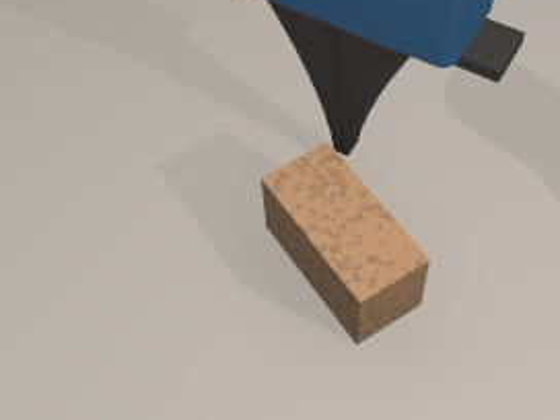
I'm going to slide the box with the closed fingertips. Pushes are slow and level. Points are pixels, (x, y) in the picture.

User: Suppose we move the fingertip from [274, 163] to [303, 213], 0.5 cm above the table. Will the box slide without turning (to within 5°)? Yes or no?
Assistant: Yes
